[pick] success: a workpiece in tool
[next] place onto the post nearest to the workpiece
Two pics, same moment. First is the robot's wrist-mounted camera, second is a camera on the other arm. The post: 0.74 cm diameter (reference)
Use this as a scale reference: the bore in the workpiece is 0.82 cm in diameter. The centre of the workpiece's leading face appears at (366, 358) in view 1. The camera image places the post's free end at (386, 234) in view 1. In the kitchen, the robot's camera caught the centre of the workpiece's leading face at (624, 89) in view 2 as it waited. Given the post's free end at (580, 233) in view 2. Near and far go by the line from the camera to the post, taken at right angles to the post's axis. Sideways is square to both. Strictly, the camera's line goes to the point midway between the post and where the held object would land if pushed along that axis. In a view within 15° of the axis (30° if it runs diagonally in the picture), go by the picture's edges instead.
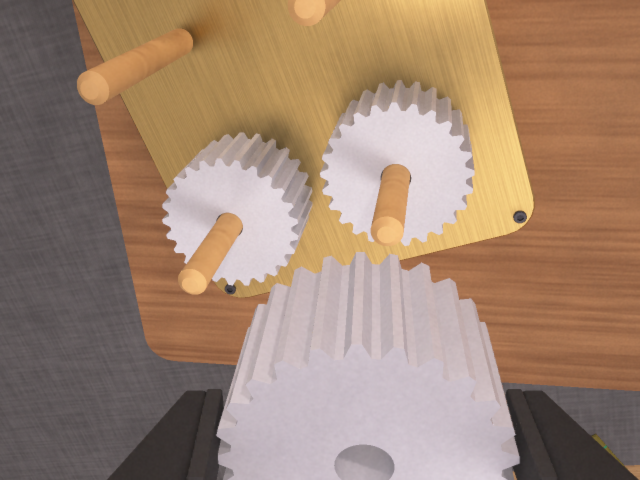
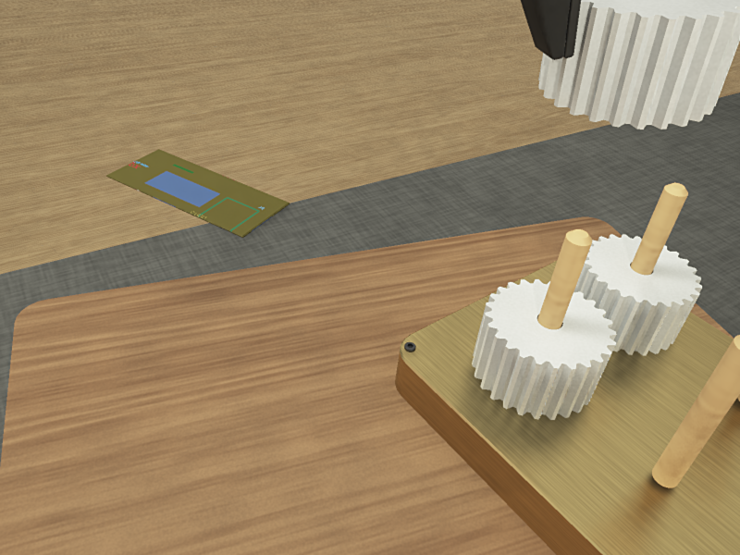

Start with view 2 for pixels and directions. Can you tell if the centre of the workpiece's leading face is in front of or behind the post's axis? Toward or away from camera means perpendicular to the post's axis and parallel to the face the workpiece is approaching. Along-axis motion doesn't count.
Behind
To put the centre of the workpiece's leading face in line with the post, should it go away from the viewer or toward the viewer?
Toward
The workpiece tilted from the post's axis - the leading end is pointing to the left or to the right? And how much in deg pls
4° right
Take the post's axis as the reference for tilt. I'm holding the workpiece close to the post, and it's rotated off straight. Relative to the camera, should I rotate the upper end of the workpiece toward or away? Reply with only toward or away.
away
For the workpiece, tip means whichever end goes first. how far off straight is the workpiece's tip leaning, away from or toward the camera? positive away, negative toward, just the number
+3°
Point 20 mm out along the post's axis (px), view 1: (378, 281)
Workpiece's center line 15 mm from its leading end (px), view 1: (365, 422)
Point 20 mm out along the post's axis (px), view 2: (603, 170)
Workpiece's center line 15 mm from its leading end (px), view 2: (640, 26)
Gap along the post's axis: 40.9 mm
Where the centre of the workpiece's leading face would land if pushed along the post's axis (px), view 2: (576, 227)
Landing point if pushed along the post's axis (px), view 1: (384, 245)
